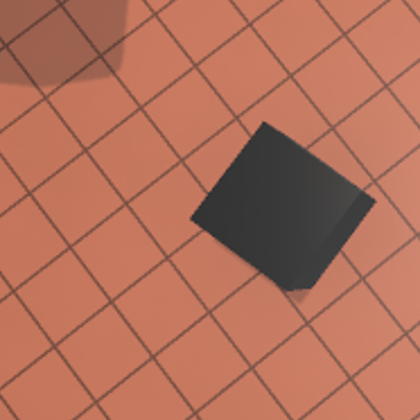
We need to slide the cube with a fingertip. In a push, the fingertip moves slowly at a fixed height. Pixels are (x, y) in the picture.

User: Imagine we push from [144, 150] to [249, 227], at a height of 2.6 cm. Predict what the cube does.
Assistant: It slides, and turns counterclockwise by about 30° (seen from above).
